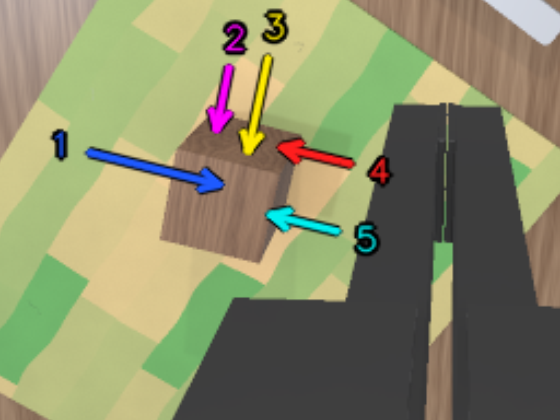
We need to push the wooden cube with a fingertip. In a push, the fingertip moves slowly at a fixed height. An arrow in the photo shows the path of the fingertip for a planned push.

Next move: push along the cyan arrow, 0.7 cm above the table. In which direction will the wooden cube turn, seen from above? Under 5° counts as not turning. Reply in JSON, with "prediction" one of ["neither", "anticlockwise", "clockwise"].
{"prediction": "clockwise"}
